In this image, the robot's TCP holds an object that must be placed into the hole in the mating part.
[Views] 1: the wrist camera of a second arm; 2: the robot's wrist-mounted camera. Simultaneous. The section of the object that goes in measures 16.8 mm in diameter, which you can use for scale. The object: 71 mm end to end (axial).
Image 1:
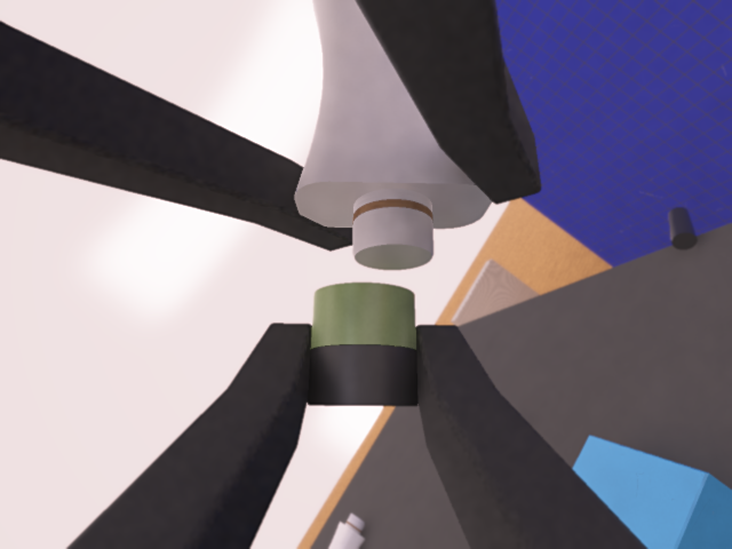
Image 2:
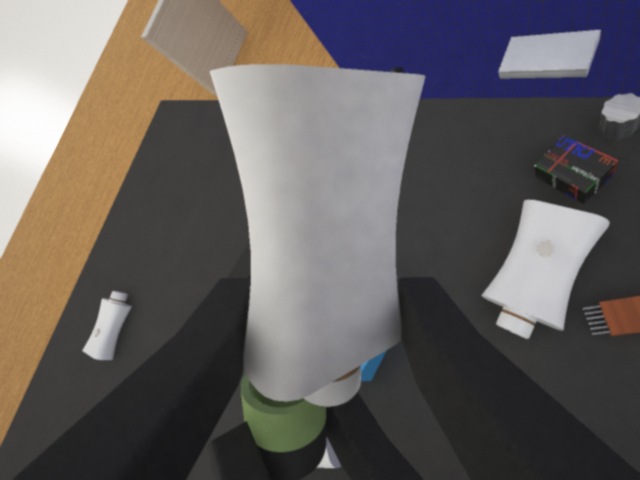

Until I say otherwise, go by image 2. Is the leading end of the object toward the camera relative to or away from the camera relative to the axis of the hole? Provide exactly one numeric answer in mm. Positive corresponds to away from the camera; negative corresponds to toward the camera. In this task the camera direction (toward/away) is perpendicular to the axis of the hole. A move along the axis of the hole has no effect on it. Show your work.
Image 2: leading end at (327,381), hole at (283,380)
Image 1: leading end at (393,258), hole at (364,296)
Let g be the gap along the axis, d the offset away from image 2's camera, and s the offset to the right in image 2
s ≈ 11.5 mm
In image 2 it looks -1.4 mm out along the axis: 0.74 g + 0.67 d - 0.05 s = -1.4
In image 1 it looks 7.8 mm out along the axis: 0.97 g - 0.21 d + 0.14 s = 7.8
Solving: g = 4.9 mm, d = -6.7 mm
So: -6.7
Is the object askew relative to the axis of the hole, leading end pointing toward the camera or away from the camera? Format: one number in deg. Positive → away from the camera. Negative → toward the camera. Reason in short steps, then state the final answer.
Leading end at (327,381)
50 mm back along its center line: (326,188)
If it were straight, that would be at (326,188)
The difference has a component of 0.0 px toward the camera
At about 1.12 px/mm, that's 0.0 / 1.12 = 0.0 mm
Its rear end leans asin(0.0 / 50) = 0° that way
So: 0
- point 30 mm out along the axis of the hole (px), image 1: (366,181)
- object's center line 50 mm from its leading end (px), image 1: (391,66)
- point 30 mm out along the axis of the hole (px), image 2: (278,282)
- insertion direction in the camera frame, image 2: [0.00, 0.94, 0.34]
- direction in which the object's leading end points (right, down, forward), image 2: [0.00, 0.94, 0.34]
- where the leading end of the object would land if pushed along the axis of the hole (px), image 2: (327,396)
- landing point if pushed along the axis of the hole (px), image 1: (393,281)
